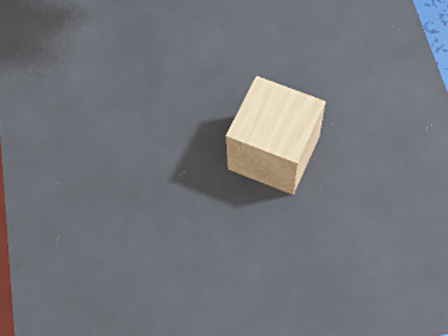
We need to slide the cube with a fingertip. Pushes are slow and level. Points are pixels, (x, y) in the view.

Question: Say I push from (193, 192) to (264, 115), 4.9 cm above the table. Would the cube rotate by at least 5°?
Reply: Yes
